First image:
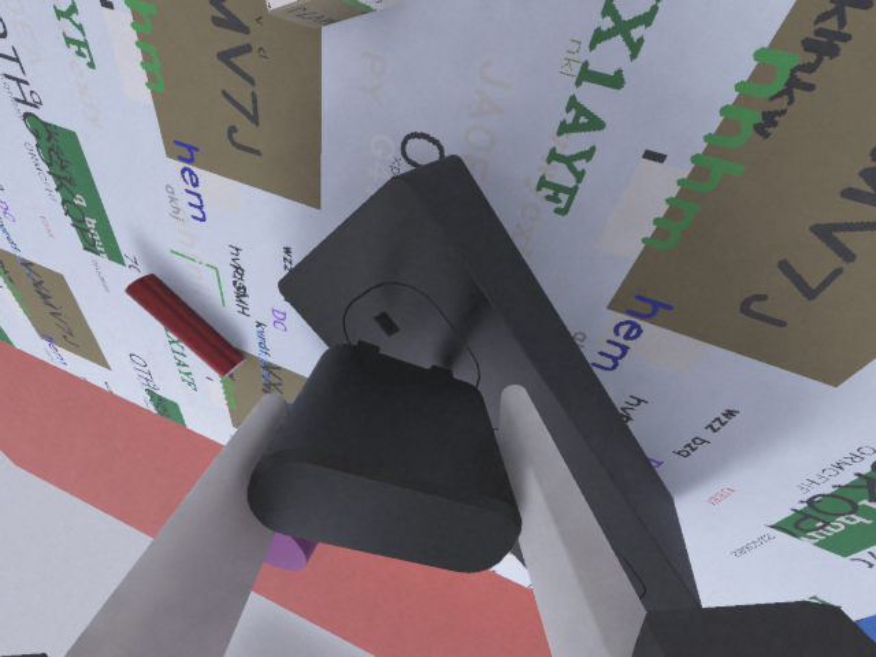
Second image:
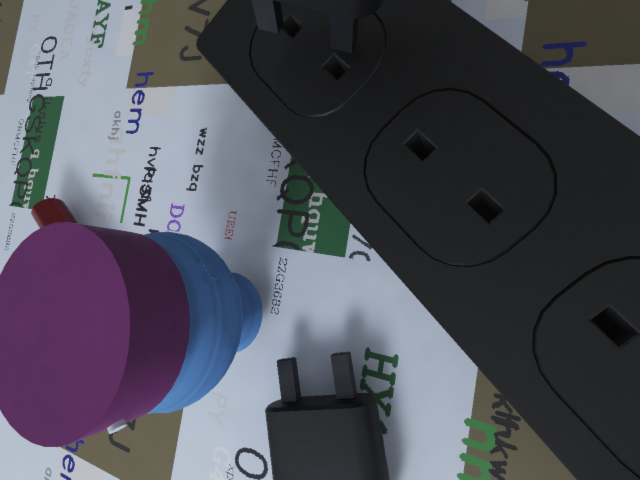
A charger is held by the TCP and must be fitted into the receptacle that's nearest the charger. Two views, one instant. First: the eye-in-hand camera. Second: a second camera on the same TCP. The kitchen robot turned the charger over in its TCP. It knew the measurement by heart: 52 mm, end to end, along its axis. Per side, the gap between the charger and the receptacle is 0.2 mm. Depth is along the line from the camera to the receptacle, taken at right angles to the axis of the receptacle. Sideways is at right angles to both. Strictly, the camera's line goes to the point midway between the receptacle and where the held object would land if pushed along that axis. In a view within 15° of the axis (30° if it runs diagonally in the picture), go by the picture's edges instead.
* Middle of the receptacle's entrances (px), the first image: [409, 352]
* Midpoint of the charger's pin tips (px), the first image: [404, 360]
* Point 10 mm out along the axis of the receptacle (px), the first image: [395, 373]
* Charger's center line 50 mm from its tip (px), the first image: [391, 514]
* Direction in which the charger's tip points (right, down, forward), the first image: [-0.05, -0.37, 0.93]
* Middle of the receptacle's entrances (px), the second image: [312, 45]
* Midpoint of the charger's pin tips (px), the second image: [306, 36]
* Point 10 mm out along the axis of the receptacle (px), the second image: [297, 24]
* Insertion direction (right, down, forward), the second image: [0.39, 0.11, 0.91]
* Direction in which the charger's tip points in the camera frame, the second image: [0.04, 0.32, 0.94]
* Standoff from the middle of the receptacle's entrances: 4.2 mm
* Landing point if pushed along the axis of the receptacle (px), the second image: [312, 45]
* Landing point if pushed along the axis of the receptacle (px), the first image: [409, 352]

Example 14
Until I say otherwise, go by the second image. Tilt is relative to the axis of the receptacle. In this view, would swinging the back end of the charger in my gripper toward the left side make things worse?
No

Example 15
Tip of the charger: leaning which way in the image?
Left

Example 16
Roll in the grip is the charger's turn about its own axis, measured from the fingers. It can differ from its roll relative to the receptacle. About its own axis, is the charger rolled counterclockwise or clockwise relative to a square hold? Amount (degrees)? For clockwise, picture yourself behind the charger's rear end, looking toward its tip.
Clockwise, 22.6°

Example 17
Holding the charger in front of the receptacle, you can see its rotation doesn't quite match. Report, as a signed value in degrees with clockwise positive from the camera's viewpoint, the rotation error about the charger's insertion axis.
-31.5 degrees
